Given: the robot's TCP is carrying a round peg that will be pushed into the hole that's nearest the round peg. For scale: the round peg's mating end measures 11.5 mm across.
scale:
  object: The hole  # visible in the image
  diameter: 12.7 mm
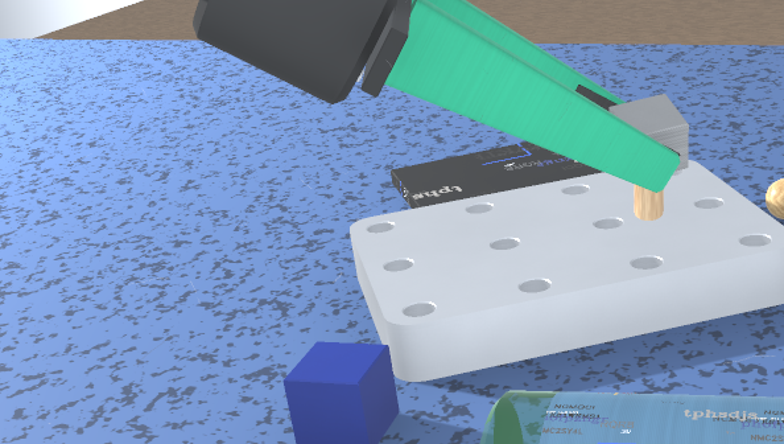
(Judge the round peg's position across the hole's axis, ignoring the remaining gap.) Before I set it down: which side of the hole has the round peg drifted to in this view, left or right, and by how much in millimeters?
Right, 2.0 millimeters
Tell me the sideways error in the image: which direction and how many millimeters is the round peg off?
Right, 2.0 mm
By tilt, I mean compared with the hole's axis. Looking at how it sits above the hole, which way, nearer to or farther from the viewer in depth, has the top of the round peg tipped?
Toward the viewer
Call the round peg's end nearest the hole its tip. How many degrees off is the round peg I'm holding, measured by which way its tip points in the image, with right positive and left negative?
-2°
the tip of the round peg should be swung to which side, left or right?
right
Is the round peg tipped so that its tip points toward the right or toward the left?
Its tip points toward the left.
